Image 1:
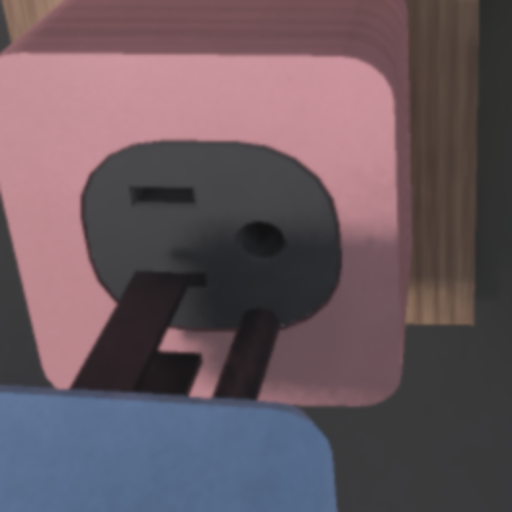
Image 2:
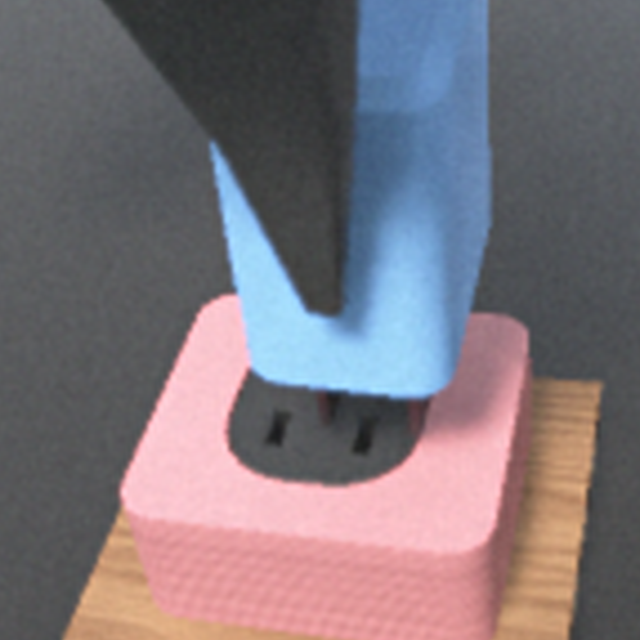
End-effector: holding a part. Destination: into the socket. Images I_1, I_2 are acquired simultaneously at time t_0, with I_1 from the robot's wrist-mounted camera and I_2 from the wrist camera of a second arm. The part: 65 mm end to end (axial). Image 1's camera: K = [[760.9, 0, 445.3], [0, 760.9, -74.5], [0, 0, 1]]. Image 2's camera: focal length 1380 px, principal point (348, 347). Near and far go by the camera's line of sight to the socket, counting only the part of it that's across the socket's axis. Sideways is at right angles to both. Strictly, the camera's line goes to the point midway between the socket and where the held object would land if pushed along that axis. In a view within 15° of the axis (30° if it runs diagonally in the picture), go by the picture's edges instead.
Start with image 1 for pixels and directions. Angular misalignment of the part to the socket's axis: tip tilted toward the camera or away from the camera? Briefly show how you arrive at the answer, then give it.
Tip at (213, 317)
10 mm back along its center line: (180, 395)
If it were straight, that would be at (184, 393)
The difference has a component of 3.0 px away from the camera
At about 6.79 px/mm, that's 3.0 / 6.79 = 0.4 mm
Its rear end leans asin(0.4 / 10) = 2° that way, so its tip points toward the camera
Final answer: Toward

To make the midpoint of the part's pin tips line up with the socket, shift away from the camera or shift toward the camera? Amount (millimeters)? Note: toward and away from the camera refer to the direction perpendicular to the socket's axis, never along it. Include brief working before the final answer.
Image 1: tip at (213, 317), socket at (212, 241)
Image 2: tip at (382, 390), socket at (329, 404)
Let g be the gap along the axis, d the offset away from image 1's camera, and s the offset to the right in image 1
s ≈ 3.5 mm
In image 1 it looks 7.6 mm out along the axis: 0.71 g + 0.71 d - 0.02 s = 7.6
In image 2 it looks 1.0 mm out along the axis: 0.71 g - 0.47 d + 0.52 s = 1.0
Solving: g = 3.6 mm, d = 7.2 mm
Final answer: Toward, 7.2 mm

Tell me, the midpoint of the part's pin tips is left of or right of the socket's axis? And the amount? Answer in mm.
Right, 3.5 mm
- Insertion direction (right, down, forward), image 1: [0.02, -0.34, 0.94]
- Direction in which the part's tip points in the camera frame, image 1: [0.06, -0.36, 0.93]
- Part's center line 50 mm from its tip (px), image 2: (358, 97)
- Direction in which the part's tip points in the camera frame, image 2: [0.07, 0.70, 0.71]
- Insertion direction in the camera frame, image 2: [0.09, 0.73, 0.67]
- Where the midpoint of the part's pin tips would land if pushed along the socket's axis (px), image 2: (384, 407)
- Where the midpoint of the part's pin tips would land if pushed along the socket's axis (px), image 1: (222, 293)
